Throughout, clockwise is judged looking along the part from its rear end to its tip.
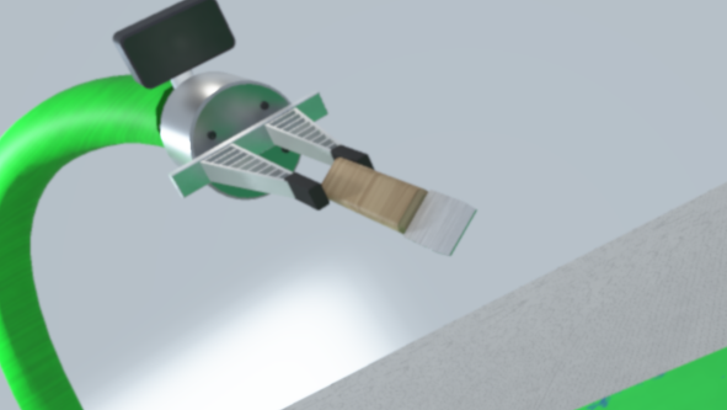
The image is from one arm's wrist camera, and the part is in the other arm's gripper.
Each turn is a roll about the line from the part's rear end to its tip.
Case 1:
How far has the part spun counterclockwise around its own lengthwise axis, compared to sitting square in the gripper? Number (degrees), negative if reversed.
-30
